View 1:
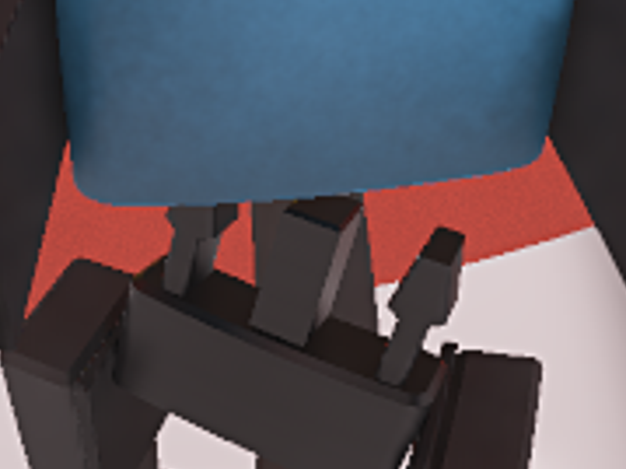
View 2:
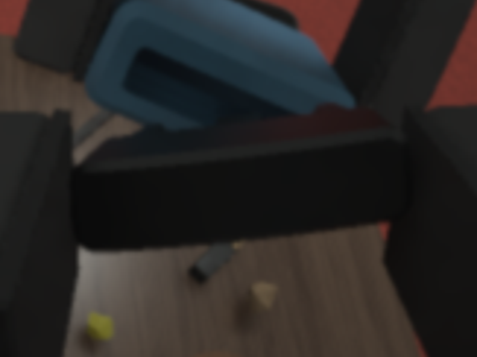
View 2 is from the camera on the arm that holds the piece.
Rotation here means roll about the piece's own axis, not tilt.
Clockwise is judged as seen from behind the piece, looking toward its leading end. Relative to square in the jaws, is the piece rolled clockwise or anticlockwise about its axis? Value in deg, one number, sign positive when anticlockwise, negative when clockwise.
7.2
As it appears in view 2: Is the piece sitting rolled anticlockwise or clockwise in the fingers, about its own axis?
anticlockwise
